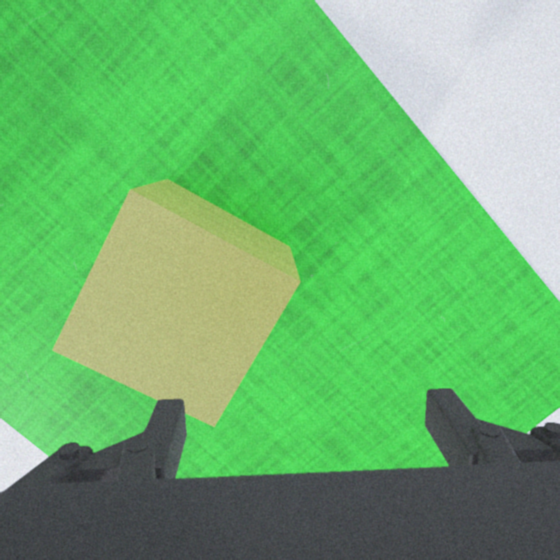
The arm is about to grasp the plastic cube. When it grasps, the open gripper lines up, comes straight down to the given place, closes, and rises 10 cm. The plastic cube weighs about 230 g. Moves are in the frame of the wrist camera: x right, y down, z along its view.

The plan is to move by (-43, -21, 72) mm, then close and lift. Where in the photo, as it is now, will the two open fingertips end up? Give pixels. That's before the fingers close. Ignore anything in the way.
(117, 319) and (273, 313)

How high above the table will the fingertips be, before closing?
27 mm

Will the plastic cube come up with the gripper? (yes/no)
no
